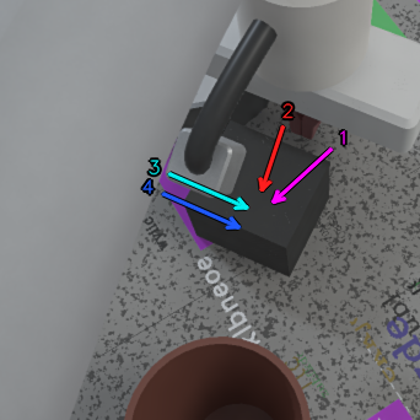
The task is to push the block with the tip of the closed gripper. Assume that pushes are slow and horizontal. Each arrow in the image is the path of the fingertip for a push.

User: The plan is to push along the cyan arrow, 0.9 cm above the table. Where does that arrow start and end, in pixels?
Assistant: From [170, 174] to [246, 207]

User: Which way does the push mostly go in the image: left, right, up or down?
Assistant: right

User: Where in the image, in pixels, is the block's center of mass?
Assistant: [260, 200]

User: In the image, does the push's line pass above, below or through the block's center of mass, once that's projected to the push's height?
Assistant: Through it

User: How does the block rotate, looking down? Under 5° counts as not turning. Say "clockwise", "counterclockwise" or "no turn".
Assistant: no turn
